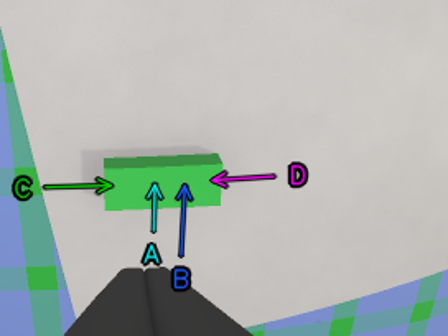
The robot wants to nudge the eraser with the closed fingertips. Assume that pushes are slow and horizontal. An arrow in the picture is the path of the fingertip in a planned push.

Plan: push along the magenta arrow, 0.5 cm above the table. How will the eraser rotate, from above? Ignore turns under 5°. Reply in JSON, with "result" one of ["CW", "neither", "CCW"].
{"result": "neither"}
